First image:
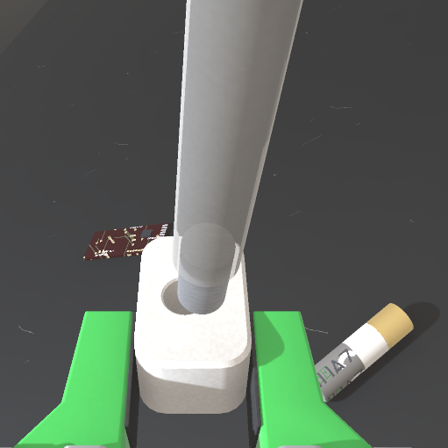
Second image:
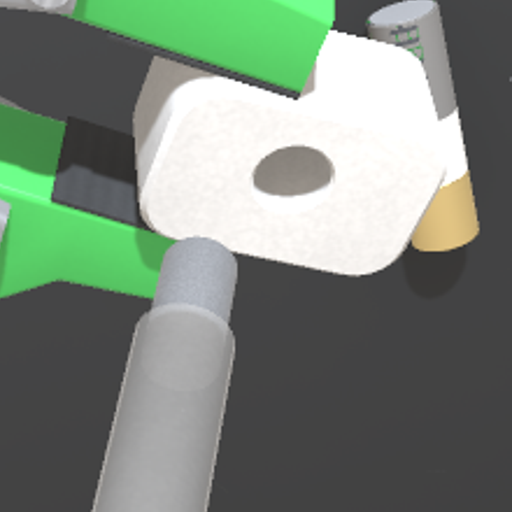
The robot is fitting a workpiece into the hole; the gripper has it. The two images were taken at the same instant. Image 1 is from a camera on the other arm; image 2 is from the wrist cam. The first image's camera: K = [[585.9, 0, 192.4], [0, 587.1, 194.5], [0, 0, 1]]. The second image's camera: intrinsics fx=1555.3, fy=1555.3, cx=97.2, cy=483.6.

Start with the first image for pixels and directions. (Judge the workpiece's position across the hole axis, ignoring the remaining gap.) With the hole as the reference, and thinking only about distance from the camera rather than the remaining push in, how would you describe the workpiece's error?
Closer to the camera than the target
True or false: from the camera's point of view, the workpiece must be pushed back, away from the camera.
True
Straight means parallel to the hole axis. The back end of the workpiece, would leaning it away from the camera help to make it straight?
Yes
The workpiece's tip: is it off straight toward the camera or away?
Away, by 11°.
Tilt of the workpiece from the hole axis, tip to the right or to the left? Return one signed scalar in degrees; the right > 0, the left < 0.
-3
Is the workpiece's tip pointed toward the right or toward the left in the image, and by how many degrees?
Toward the left, 3°
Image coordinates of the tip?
(201, 293)
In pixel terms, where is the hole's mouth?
(185, 295)
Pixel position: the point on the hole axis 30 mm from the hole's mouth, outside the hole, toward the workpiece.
(183, 172)
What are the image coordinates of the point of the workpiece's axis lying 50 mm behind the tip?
(238, 38)
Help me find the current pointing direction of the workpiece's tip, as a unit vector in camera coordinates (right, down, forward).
[-0.06, 0.60, 0.80]
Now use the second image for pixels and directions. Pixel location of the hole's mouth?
(292, 180)
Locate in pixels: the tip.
(200, 264)
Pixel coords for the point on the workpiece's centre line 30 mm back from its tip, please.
(155, 484)
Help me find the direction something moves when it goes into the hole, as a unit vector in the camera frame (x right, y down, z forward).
[-0.03, -0.76, 0.65]
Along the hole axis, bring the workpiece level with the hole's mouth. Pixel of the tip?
(191, 179)
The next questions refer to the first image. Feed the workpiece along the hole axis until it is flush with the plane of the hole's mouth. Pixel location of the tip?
(200, 343)
